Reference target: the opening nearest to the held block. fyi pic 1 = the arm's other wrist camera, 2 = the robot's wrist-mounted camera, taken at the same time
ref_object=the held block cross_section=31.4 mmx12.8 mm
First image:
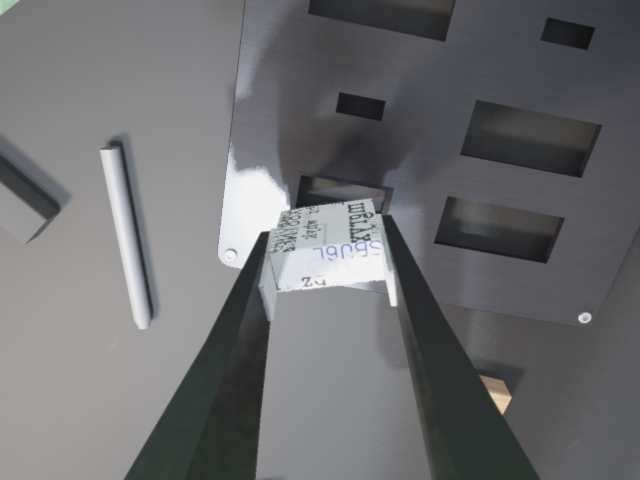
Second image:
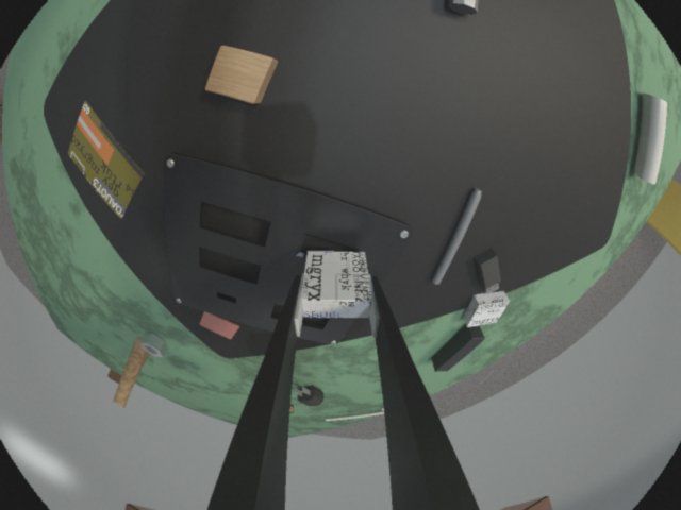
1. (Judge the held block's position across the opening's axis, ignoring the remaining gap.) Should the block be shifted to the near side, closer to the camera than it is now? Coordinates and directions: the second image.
No
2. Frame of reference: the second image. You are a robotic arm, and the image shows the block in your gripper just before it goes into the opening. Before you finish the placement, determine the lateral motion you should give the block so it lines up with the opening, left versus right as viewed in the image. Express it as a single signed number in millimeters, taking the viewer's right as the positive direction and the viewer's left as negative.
-4.8 mm
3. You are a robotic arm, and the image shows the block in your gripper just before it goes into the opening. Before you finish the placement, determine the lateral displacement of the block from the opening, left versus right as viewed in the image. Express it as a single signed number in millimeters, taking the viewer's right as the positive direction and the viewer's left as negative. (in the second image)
+4.8 mm
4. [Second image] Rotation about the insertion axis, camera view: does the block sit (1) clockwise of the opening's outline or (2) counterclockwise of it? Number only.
2
